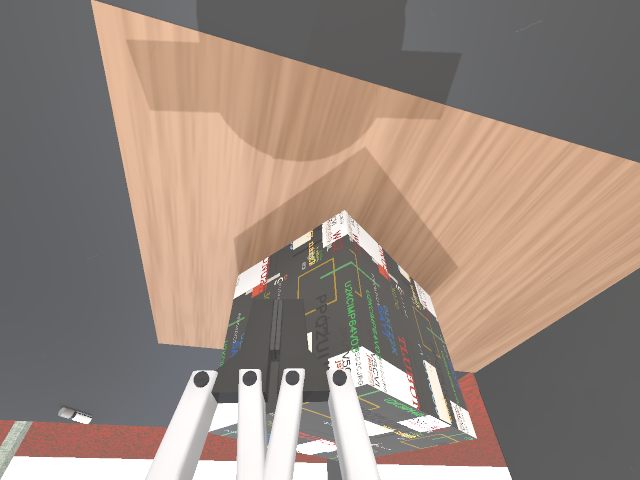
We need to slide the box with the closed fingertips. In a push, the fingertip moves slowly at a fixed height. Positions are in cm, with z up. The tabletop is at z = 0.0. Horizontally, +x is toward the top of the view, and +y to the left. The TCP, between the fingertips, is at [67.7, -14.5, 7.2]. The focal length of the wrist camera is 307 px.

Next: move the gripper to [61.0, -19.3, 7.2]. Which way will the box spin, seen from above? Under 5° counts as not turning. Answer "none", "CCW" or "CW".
CW
